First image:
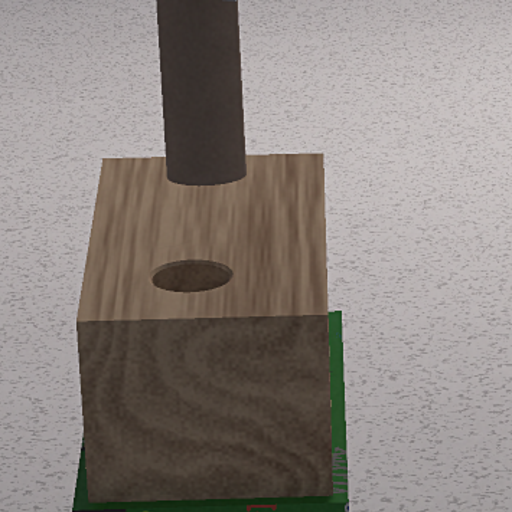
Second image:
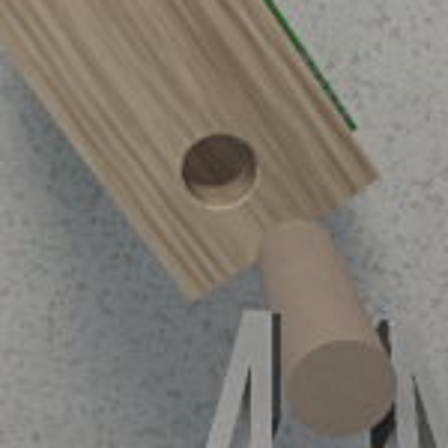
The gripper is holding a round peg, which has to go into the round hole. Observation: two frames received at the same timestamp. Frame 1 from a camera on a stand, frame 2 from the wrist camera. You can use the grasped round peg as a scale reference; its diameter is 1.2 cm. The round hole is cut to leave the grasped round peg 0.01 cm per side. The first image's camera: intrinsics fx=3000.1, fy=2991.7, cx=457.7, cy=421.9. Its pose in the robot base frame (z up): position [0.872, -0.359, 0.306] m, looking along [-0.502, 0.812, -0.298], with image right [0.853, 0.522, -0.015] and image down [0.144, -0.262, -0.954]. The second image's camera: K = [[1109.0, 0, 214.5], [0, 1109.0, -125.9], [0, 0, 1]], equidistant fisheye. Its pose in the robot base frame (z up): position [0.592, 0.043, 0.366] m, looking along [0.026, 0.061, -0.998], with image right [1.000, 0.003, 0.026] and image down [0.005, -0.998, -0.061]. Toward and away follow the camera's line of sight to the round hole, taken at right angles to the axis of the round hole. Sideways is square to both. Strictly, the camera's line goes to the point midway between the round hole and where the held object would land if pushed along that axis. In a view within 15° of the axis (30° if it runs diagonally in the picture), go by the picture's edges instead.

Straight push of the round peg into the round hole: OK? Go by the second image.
Not yet. Tilt the round peg's tail end 2° right and 6° farther from the camera, pivoting on its leading end. Shift the round peg 6 mm left and 10 mm closer to the camera. Then guide it straight in.
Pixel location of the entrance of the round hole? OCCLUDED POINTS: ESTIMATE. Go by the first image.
[190, 275]
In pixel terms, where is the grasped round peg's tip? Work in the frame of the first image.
[206, 175]
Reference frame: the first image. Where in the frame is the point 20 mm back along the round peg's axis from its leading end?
[199, 44]
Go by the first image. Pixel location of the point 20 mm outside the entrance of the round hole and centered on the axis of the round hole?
[184, 155]
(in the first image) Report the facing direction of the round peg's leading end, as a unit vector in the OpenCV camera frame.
[0.03, 0.94, 0.34]
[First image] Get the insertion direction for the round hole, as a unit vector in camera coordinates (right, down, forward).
[0.01, 0.90, 0.43]
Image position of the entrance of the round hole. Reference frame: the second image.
[220, 172]
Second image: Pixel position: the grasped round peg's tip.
[296, 258]
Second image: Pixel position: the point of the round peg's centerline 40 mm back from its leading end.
[335, 368]
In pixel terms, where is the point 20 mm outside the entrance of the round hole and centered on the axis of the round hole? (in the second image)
[235, 215]
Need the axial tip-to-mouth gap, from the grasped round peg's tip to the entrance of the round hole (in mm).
21 mm
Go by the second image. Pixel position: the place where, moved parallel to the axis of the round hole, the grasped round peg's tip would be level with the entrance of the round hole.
[274, 209]
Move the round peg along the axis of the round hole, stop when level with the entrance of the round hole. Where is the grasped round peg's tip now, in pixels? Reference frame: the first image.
[212, 302]
